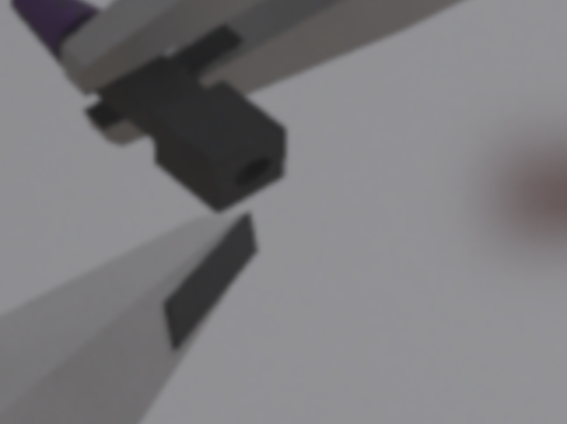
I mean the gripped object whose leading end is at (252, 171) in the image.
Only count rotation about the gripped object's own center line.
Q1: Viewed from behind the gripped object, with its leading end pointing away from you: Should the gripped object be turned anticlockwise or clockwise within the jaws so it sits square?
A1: Clockwise
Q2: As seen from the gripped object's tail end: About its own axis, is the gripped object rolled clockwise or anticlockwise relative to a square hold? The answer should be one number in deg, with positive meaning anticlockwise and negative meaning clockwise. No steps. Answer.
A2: 14
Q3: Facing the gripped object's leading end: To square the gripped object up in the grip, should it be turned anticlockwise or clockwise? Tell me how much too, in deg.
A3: 14° anticlockwise
